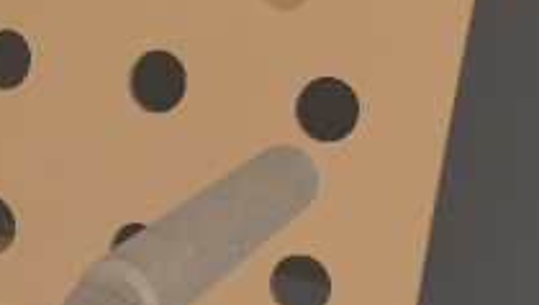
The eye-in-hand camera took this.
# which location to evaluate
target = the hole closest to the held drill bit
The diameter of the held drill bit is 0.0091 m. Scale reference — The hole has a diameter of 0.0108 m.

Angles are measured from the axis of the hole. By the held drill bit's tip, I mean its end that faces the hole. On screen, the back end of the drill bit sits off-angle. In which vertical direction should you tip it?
Up

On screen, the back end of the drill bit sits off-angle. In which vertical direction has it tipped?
Down

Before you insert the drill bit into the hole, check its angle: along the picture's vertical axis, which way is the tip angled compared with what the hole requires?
Up

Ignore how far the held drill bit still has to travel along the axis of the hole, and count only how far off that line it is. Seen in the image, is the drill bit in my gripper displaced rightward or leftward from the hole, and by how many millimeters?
Rightward, 4.6 mm

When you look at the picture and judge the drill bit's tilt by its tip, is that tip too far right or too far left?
The tip is too far right.

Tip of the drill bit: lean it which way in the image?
Left

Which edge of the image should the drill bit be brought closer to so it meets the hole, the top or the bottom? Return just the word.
top

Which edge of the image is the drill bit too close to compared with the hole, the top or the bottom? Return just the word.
bottom
